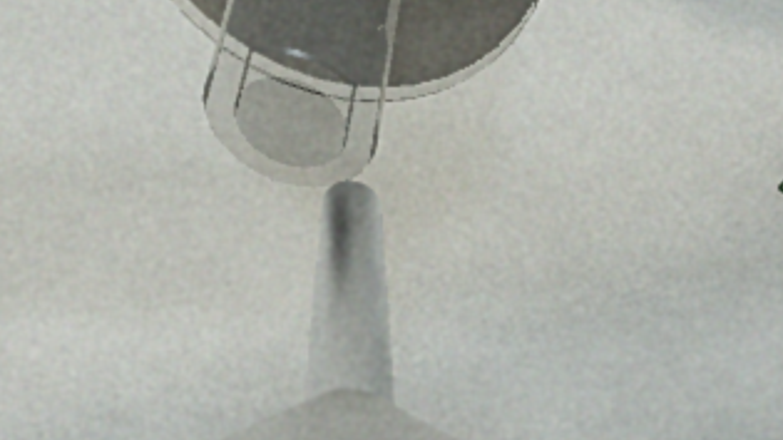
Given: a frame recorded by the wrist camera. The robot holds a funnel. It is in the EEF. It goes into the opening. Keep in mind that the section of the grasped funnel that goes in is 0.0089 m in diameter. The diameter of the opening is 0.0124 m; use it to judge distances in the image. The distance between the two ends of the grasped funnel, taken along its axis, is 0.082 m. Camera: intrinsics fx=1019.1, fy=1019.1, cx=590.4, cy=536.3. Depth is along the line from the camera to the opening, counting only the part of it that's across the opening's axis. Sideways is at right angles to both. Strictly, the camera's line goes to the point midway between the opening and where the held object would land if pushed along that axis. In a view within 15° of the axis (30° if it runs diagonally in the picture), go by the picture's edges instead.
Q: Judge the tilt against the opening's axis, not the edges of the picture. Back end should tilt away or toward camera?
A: away

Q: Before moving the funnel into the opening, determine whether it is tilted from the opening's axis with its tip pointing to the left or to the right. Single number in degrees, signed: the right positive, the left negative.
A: -4.0

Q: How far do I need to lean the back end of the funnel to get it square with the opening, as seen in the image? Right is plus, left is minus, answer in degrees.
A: -4.0°

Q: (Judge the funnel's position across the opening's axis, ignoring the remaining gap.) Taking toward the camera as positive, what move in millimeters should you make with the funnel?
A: 8 mm
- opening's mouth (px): [291, 124]
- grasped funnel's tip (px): [351, 207]
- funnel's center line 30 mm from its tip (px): [350, 367]
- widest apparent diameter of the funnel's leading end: 61 px
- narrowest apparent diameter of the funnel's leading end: 52 px
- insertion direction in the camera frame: [0.01, -0.88, 0.47]
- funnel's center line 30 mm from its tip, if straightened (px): [317, 413]
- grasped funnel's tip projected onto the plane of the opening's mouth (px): [354, 193]
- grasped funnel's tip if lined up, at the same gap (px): [288, 139]
